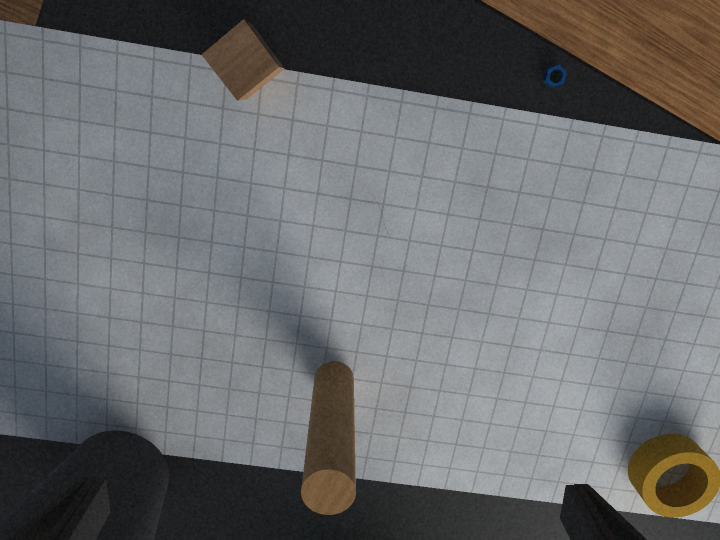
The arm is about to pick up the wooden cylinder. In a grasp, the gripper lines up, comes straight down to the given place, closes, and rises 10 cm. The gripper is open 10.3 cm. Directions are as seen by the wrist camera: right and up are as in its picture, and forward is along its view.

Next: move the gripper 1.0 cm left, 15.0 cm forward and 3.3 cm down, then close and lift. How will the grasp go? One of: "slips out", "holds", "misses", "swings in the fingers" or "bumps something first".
holds
